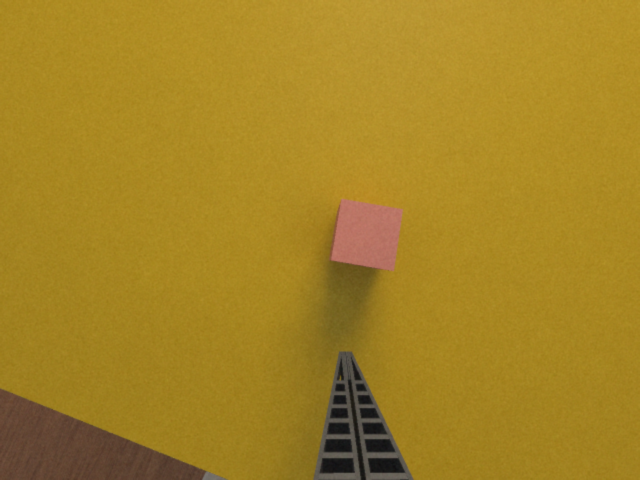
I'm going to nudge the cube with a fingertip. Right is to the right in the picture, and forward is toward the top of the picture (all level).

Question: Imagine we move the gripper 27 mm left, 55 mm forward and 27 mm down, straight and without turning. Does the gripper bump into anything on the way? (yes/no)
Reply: yes

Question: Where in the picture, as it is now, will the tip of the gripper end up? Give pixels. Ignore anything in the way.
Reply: [301, 261]

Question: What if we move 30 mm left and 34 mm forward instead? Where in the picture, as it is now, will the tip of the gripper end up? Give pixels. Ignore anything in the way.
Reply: [292, 298]

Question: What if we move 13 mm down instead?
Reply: [342, 352]

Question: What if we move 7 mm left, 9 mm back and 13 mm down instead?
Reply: [332, 367]

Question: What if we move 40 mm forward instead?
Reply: [344, 287]

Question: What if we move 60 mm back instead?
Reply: [345, 475]
